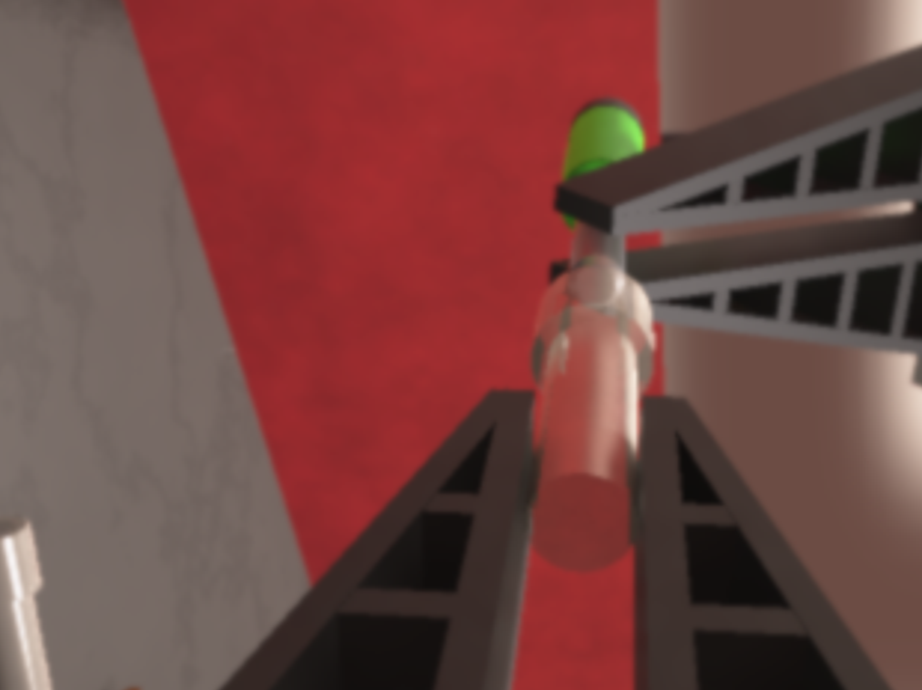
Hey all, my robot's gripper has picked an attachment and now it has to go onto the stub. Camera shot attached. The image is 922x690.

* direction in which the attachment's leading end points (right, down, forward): [0.04, -0.44, 0.90]
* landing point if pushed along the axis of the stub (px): (598, 267)
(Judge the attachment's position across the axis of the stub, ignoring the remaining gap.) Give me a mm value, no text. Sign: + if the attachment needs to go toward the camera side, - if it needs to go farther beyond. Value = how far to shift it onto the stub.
-2.9
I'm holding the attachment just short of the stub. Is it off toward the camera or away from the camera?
It's off toward the camera.
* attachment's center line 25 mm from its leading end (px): (590, 388)
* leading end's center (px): (594, 319)
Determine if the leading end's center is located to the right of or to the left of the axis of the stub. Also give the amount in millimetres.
0.2 mm right
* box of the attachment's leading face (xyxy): [538, 265, 651, 371]
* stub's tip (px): (595, 284)
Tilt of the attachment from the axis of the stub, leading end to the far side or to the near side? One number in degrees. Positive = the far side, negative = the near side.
0
